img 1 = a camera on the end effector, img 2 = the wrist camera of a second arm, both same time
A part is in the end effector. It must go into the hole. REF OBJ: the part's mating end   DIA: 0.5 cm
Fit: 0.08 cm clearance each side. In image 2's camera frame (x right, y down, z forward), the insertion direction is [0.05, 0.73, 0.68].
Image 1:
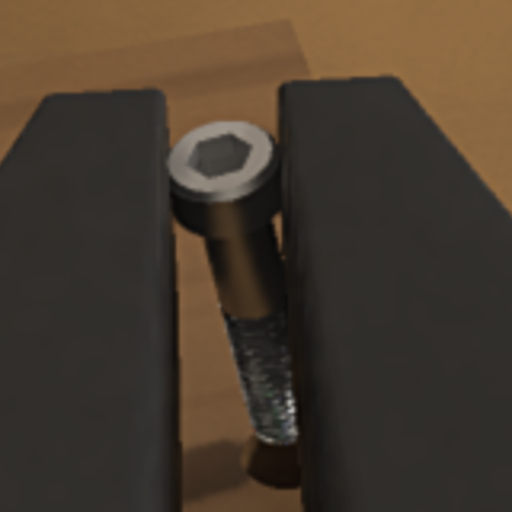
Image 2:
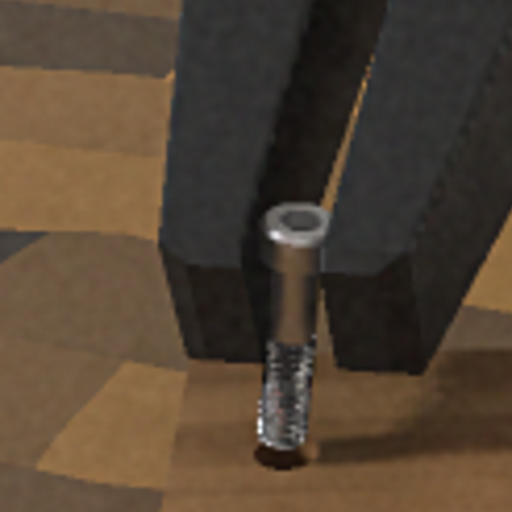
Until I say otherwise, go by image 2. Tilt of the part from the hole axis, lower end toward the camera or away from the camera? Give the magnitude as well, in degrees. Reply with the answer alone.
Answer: away, 3 degrees
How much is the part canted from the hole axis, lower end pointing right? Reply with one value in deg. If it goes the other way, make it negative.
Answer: -8
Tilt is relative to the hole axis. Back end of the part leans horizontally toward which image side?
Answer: Right
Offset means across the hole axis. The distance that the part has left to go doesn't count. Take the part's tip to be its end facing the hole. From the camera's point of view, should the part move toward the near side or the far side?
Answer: Toward the far side.
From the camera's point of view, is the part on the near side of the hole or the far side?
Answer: The near side.
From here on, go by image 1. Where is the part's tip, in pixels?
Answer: (285, 420)
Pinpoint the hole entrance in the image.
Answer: (287, 455)
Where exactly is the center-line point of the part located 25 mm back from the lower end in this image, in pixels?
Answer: (219, 155)
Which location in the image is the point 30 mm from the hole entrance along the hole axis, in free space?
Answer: (276, 131)
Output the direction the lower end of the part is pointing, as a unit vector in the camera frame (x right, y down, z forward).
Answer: [0.21, 0.70, 0.68]
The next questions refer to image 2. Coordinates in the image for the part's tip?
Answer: (282, 436)
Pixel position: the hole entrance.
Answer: (286, 452)
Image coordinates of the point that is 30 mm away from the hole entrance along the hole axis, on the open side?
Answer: (264, 189)
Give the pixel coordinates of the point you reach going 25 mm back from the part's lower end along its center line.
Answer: (301, 220)
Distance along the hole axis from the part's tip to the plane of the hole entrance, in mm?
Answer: 2.6 mm
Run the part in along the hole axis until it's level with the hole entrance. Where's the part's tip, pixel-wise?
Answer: (284, 457)
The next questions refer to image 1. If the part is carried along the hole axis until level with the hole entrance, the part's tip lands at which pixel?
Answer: (286, 445)
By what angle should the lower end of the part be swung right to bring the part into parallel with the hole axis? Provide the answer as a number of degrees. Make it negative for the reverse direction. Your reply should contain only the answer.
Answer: -8
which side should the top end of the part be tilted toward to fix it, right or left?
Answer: right
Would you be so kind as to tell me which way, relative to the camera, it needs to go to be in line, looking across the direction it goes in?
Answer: Toward the camera
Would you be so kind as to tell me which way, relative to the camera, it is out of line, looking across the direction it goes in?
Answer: Away from the camera
